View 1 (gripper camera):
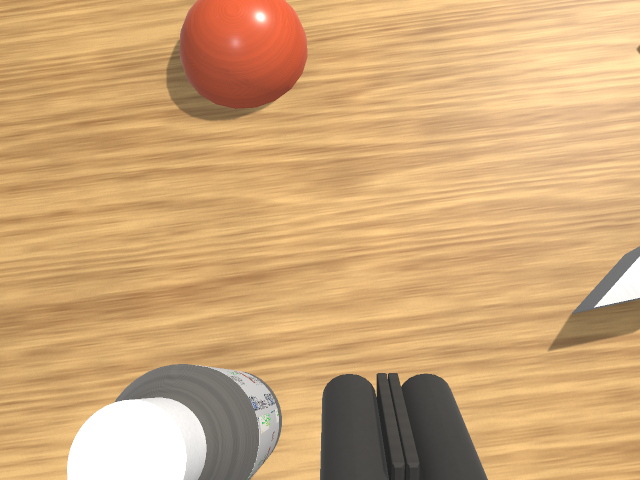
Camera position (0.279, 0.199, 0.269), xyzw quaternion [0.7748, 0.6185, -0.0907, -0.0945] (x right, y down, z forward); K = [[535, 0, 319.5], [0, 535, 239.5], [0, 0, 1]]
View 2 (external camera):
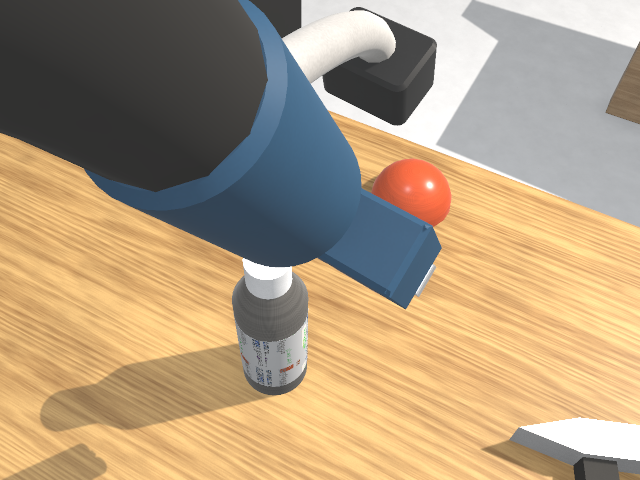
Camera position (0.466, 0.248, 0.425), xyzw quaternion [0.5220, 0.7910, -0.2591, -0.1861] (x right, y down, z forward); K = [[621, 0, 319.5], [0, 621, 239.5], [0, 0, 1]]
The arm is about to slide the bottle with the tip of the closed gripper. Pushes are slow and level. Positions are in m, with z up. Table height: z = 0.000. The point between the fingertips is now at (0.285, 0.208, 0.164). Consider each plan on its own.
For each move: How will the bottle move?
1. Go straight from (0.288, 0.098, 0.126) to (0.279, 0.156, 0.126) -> It starts to tip over.
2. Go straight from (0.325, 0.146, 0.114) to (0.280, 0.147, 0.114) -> It starts to tip over.
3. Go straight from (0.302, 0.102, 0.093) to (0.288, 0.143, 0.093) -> It starts to tip over.
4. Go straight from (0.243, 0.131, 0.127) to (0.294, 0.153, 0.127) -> It starts to tip over.
